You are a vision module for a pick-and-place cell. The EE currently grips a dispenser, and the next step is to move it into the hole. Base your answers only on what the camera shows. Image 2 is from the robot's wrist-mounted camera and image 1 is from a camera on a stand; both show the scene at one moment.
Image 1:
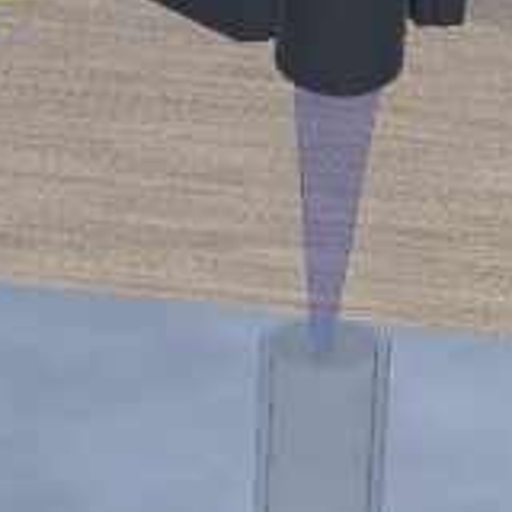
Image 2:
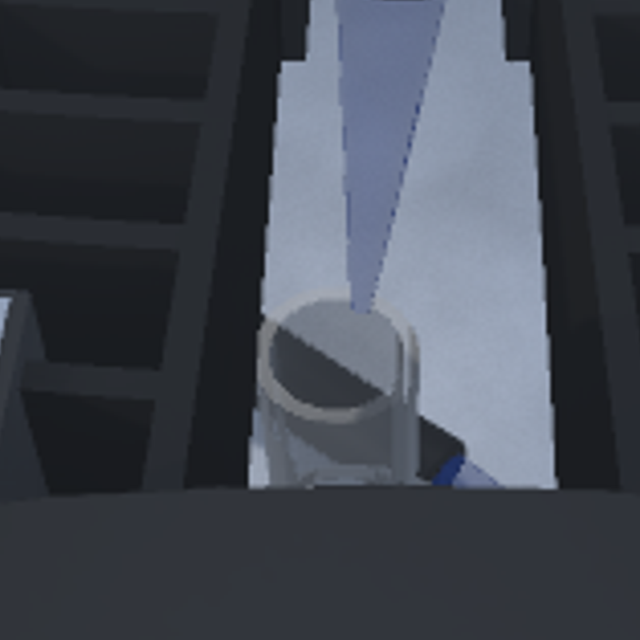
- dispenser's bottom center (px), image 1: (320, 356)
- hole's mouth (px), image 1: (324, 344)
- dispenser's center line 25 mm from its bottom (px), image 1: (329, 207)
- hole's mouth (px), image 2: (336, 353)
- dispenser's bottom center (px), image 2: (361, 306)
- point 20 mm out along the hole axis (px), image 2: (331, 257)
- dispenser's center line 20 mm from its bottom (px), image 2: (374, 173)
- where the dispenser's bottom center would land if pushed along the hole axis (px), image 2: (361, 311)
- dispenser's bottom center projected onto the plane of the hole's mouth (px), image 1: (320, 363)
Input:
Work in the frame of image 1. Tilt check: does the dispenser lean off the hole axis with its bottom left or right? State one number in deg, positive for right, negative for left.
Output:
-1
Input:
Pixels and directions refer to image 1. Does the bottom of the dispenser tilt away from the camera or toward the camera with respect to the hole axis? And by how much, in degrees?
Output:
15° away
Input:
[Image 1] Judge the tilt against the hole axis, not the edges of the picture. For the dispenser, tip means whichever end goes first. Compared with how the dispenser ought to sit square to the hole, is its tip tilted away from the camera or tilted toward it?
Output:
Away from the camera
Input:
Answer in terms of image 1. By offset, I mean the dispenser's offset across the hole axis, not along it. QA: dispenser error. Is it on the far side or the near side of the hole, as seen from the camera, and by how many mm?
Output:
Near side, 6.1 mm
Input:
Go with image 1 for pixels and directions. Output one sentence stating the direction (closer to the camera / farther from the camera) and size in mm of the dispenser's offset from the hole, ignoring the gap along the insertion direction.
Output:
The dispenser is 6.1 mm closer to the camera.
